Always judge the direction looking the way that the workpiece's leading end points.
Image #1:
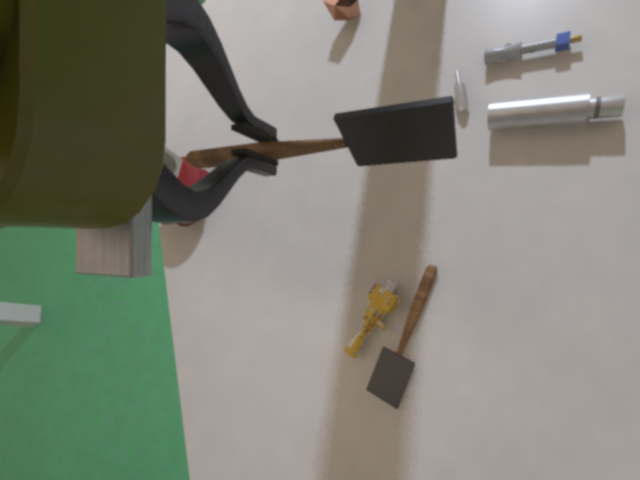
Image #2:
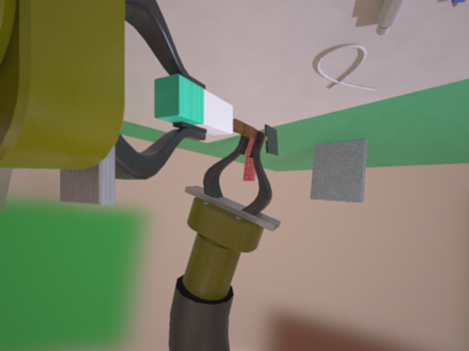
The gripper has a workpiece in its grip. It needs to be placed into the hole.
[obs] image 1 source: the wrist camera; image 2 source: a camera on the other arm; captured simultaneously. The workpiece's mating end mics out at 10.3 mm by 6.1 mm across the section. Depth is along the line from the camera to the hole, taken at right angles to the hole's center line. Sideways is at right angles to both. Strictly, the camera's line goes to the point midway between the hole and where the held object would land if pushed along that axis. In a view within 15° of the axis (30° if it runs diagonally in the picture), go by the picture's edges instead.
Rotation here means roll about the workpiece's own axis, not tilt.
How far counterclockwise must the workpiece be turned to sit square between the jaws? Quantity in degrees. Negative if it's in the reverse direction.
+22
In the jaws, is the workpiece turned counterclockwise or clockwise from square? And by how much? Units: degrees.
22° clockwise
